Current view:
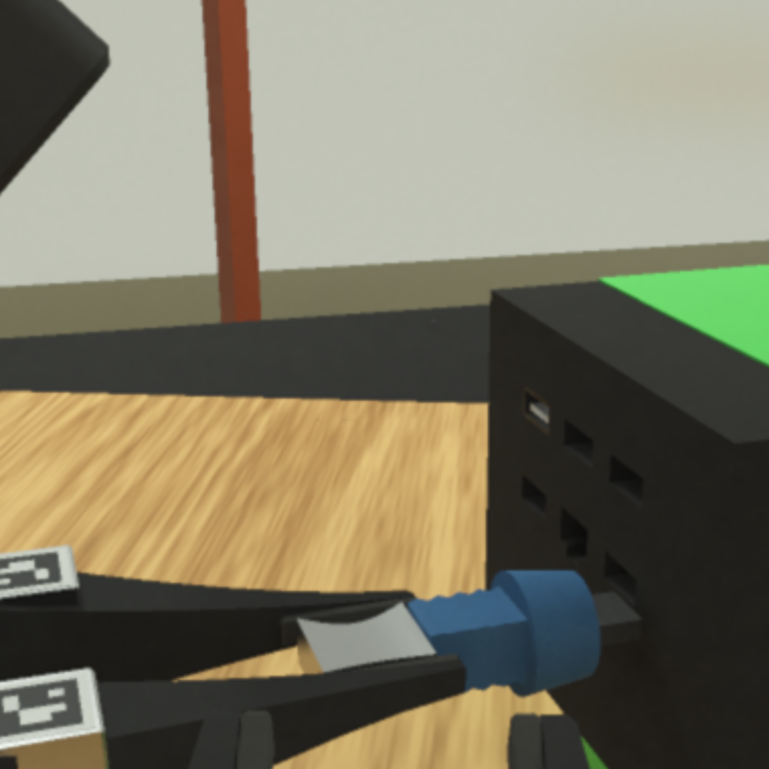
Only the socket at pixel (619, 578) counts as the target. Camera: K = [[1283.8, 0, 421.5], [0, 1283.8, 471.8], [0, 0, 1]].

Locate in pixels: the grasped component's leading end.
(627, 614)
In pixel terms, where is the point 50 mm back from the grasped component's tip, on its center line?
(355, 659)
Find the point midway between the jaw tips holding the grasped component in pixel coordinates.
(438, 638)
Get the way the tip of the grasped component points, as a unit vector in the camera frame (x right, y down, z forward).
[0.95, -0.12, 0.29]
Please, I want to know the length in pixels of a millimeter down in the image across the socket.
5.5
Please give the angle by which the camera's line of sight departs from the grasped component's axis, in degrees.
65 deg
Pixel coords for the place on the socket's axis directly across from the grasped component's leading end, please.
(610, 579)
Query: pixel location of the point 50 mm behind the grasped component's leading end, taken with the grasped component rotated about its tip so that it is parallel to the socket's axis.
(355, 659)
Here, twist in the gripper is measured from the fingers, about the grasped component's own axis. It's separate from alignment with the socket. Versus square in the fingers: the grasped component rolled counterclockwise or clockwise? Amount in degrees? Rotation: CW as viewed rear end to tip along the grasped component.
0 deg
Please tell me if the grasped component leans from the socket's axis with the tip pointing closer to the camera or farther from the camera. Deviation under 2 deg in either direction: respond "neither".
neither
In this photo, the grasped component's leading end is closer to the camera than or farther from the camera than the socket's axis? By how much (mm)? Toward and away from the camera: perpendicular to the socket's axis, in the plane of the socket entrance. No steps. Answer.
Closer, 4.5 mm
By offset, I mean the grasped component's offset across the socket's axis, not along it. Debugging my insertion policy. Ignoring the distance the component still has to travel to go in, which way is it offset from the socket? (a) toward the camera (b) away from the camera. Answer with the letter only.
a
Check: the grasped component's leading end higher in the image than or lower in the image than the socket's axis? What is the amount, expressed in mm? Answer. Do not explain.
Lower, 6.6 mm
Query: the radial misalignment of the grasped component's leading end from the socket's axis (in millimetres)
8.0 mm
